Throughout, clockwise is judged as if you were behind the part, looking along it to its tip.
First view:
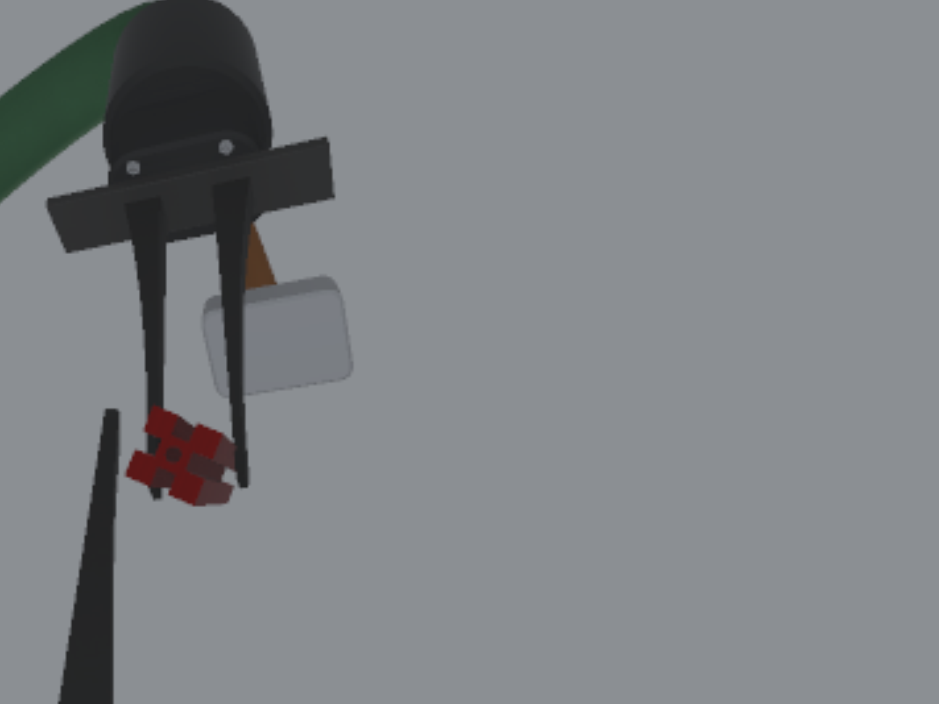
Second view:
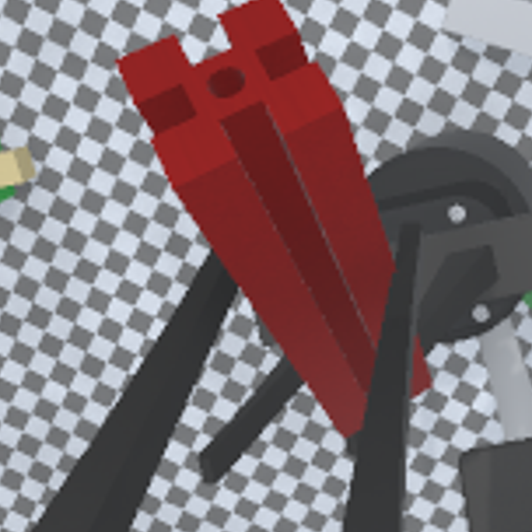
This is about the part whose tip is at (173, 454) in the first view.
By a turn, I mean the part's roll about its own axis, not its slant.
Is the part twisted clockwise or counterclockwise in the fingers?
counterclockwise

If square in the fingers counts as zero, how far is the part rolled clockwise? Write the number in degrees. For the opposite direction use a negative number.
-30.4
